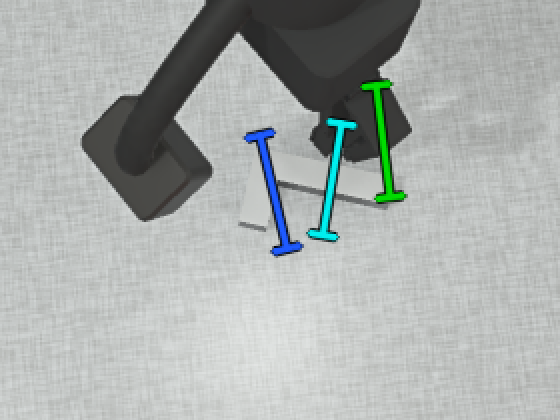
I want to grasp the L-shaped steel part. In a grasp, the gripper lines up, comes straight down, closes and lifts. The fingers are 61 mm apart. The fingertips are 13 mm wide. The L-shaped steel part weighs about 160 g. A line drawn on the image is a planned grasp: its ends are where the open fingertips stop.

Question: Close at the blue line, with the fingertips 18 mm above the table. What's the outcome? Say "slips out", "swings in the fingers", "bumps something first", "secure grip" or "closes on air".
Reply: closes on air
